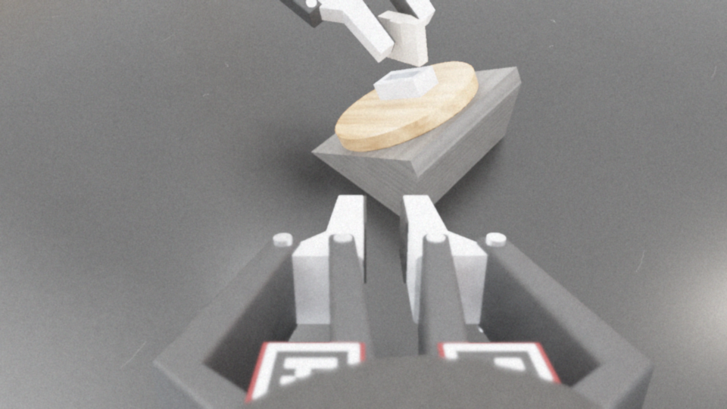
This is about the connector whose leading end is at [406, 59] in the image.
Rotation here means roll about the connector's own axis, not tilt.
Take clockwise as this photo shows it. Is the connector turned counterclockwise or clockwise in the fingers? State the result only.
counterclockwise

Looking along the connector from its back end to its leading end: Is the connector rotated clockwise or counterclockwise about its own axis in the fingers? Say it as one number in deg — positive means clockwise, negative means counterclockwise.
-19

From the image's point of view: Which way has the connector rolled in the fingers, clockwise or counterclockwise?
counterclockwise

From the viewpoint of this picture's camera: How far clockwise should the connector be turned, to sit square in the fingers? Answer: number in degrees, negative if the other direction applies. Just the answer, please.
19
